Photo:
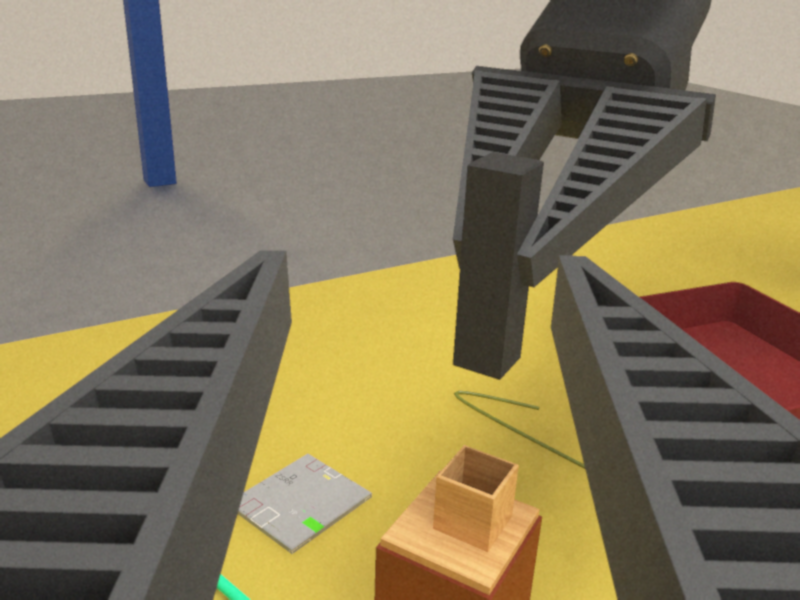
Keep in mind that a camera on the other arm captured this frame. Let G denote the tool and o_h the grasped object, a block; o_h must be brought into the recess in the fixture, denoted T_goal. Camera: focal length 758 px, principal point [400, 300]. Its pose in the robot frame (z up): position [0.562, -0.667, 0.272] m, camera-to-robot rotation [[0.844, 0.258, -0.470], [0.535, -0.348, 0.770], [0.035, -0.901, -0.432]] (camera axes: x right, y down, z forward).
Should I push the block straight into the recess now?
Yes. It's lined up and straight, so push it straight in.
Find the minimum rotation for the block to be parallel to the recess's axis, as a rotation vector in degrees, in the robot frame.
[0, 0, 0]
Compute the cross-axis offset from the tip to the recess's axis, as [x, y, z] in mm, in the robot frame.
[0.7, 0.1, 0.0]
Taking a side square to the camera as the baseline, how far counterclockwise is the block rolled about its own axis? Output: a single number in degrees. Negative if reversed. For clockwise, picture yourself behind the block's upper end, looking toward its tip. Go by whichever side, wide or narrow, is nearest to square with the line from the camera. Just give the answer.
-22
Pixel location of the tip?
[486, 362]
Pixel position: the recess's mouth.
[478, 470]
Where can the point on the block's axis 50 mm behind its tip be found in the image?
[499, 235]
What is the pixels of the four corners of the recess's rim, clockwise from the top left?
[465, 446], [514, 464], [492, 495], [440, 475]
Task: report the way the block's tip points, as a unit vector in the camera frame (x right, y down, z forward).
[-0.04, 0.90, 0.43]
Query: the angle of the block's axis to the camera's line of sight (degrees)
60 deg
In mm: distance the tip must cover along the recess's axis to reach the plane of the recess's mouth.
49.0 mm
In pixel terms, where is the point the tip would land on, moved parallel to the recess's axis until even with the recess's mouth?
[476, 469]
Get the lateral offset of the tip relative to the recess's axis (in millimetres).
0.7 mm
